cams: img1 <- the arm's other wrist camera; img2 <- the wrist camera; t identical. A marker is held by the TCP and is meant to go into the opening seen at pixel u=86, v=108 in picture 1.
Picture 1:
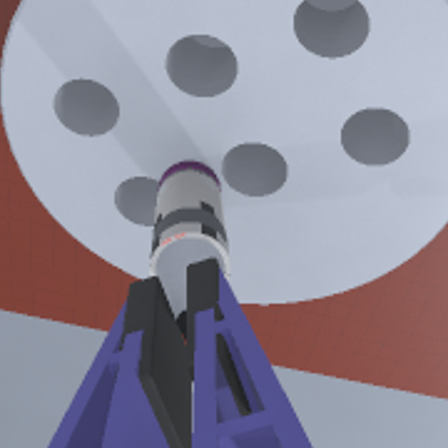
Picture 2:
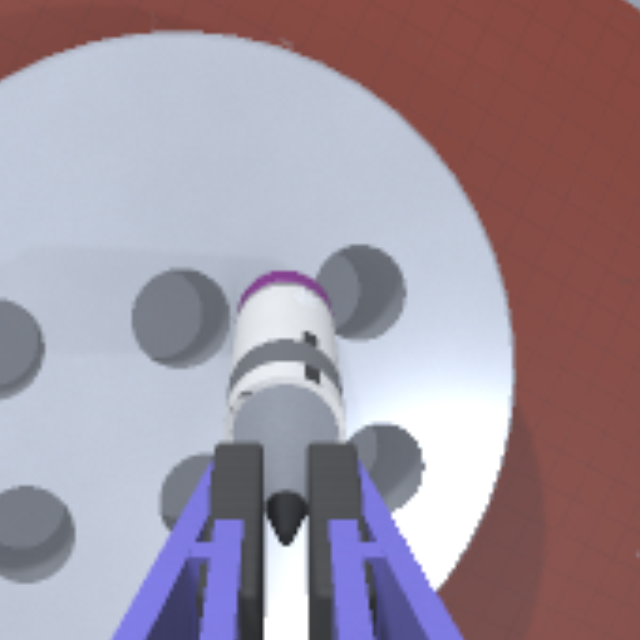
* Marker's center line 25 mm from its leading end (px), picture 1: (189, 219)

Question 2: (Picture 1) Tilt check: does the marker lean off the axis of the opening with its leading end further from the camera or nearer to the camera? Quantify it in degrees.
21 degrees further

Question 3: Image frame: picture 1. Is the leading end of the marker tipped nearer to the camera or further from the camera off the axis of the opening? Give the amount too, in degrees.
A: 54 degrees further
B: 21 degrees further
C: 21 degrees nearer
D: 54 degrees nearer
B
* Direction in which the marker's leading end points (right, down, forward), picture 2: [-0.01, -0.47, 0.88]
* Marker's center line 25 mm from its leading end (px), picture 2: (284, 358)
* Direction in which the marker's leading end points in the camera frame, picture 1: [-0.01, -0.47, 0.88]
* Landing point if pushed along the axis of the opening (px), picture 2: (280, 313)

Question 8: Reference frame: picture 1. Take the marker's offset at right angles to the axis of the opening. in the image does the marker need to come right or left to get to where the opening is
left

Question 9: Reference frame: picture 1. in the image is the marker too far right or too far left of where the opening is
too far right
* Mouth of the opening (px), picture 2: (380, 469)

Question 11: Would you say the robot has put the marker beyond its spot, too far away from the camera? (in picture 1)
Yes
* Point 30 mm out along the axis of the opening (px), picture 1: (56, 171)
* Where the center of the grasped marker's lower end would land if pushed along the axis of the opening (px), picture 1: (191, 183)
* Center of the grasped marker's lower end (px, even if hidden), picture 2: (284, 314)
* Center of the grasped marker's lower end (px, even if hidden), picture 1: (189, 189)

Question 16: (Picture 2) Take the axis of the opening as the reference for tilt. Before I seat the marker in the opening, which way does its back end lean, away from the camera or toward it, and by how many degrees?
Toward the camera, by 8 degrees.
